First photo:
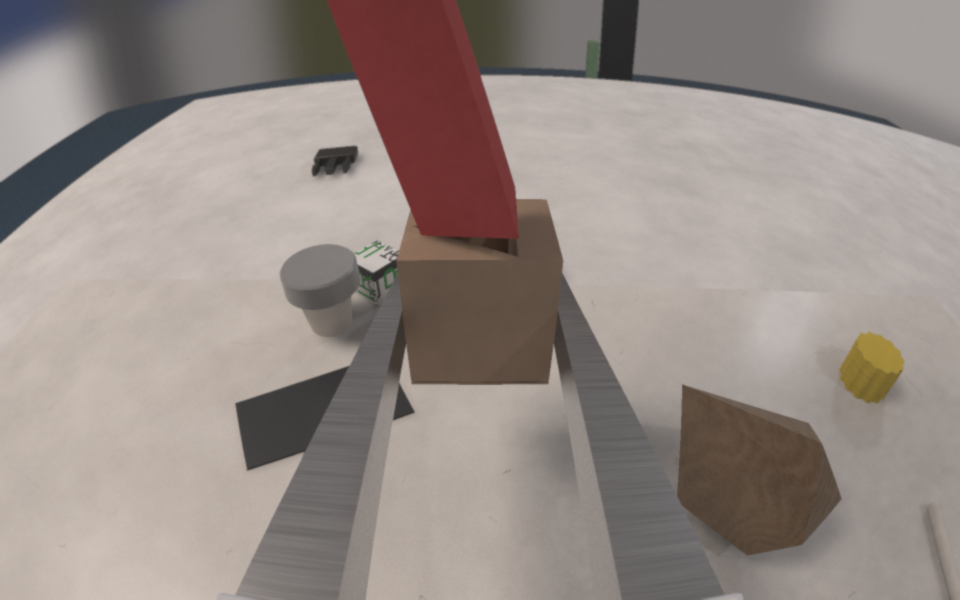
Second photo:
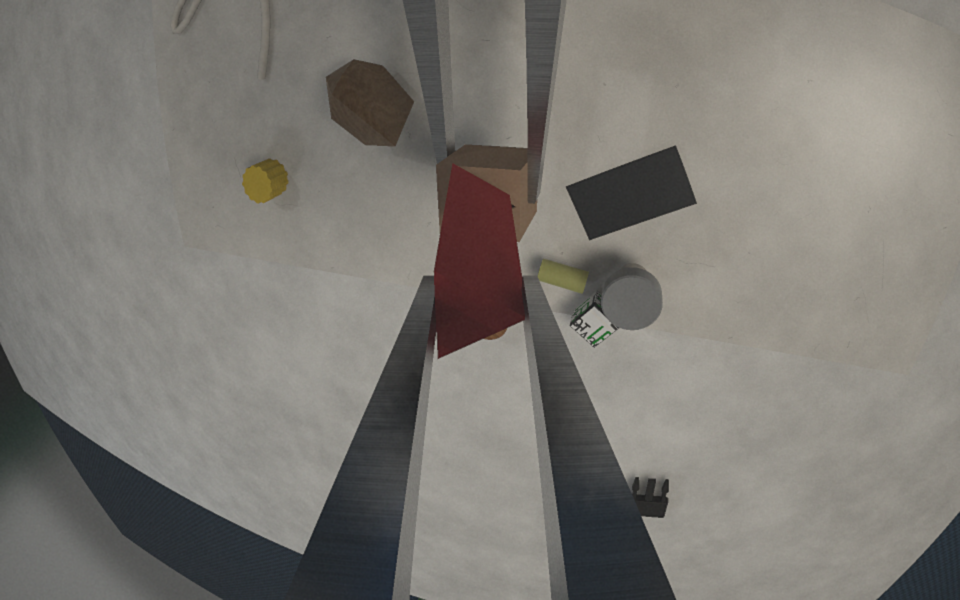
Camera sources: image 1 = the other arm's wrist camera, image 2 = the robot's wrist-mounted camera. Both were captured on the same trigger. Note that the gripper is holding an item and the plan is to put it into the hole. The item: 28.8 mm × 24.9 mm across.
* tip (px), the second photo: (471, 194)
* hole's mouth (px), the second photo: (477, 203)
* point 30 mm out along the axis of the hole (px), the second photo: (455, 228)
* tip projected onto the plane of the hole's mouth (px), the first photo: (484, 236)
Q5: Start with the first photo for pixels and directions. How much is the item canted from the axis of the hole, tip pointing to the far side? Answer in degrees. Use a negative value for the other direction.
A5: -1
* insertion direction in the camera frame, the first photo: [0.00, 0.81, 0.59]
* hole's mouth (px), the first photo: (479, 225)
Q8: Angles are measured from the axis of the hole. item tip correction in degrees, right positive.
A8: -17
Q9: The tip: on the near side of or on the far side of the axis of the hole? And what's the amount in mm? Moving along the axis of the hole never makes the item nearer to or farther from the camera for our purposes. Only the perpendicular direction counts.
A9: near side, 6 mm
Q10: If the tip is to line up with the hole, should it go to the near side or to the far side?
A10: far side
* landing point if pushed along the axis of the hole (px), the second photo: (475, 190)
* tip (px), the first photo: (484, 218)
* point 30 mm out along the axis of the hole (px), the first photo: (479, 113)
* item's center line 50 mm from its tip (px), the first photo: (415, 20)
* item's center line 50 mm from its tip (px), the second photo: (469, 244)
